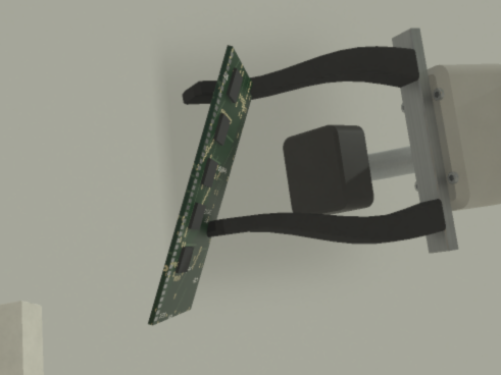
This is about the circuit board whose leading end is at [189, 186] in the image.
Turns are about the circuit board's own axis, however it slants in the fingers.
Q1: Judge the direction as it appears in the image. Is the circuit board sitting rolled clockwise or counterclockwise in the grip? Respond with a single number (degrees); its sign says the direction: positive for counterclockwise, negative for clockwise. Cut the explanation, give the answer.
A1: -26
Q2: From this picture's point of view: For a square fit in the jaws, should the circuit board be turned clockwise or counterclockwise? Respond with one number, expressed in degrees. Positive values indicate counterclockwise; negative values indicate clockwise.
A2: 26
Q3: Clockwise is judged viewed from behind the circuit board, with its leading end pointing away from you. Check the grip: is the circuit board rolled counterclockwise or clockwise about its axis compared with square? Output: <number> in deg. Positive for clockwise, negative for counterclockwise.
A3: -26
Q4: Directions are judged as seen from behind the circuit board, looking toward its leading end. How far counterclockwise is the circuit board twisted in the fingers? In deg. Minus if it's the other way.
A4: 26
